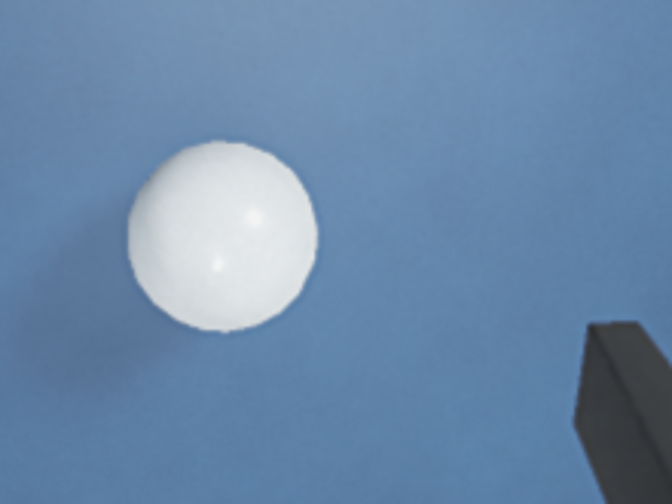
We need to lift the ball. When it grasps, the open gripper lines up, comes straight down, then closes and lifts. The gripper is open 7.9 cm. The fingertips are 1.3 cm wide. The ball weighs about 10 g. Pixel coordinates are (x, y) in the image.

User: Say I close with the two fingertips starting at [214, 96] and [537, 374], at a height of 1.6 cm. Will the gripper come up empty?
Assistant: Yes.
